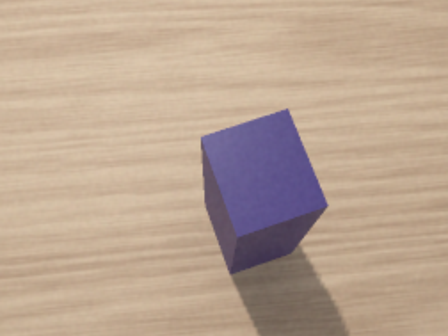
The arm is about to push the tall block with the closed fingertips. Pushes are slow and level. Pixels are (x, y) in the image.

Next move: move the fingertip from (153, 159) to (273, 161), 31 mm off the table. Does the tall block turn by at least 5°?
Yes
